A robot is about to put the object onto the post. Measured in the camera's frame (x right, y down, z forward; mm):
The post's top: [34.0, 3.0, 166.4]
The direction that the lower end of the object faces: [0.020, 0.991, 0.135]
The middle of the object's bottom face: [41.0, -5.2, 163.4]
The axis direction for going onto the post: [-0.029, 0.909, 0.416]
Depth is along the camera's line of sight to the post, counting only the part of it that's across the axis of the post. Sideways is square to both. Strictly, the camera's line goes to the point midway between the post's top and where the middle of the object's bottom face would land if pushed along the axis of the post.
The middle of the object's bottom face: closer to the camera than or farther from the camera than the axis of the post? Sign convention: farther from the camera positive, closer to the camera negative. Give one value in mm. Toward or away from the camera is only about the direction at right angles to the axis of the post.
2.3
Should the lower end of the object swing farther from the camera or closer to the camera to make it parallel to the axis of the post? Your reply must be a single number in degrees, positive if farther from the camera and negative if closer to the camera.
16
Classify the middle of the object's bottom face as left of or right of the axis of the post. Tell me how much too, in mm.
right, 6.4 mm
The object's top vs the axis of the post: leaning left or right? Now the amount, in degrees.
left, 7°
